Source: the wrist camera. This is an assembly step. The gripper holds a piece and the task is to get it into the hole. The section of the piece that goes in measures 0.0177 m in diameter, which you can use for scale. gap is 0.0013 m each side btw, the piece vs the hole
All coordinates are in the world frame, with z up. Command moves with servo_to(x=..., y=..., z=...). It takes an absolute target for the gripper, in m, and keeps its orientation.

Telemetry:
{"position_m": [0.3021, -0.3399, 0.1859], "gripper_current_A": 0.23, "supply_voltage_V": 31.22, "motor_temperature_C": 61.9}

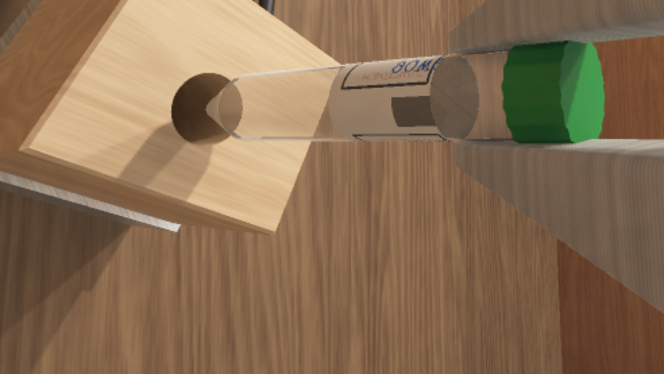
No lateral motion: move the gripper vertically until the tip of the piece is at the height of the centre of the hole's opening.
servo_to(x=0.3021, y=-0.3399, z=0.1844)
